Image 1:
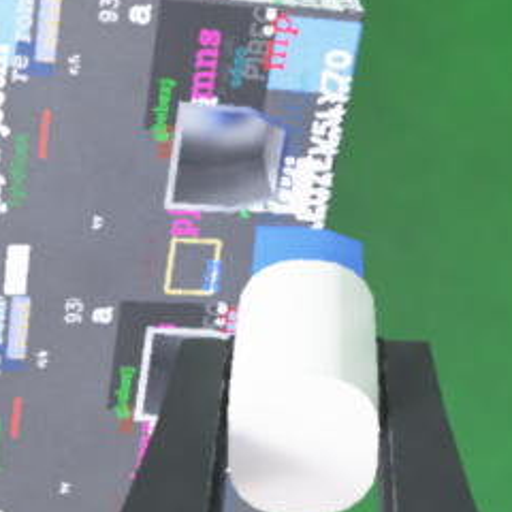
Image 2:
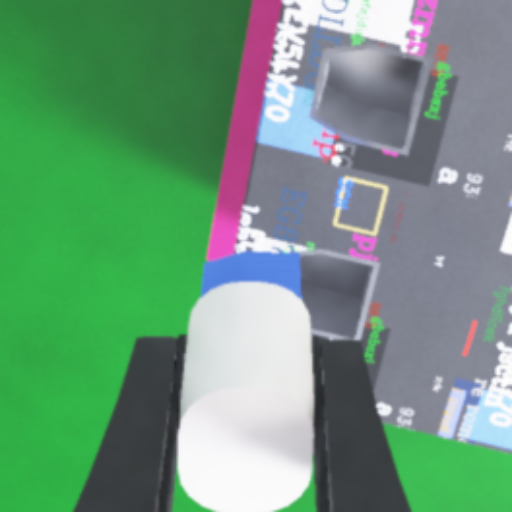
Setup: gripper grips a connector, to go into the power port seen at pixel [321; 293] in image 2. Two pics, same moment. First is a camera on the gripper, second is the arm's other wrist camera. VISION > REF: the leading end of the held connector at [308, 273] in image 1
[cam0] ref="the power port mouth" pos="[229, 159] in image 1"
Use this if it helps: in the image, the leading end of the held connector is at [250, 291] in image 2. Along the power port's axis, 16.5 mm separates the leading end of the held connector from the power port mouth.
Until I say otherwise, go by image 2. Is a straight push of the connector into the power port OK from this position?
Not yet. Swing the connector's tail end 10° to the left and 3° further from the camera, pivoting on its tip. Twist it 8° clockwise, as seen from its tail end. Move the connector 11.4 mm to the right and 8.3 mm further from the camera. Then push it straight in.

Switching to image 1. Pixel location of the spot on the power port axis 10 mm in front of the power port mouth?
[236, 192]

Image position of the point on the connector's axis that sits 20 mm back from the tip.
[305, 359]

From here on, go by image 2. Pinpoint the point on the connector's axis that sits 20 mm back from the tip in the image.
[248, 371]

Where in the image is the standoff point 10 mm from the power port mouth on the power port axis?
[313, 327]

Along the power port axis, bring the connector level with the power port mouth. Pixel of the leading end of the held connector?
[269, 237]

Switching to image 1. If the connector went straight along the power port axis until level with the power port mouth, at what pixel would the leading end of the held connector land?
[291, 214]

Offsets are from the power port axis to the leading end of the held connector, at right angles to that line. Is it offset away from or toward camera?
Away
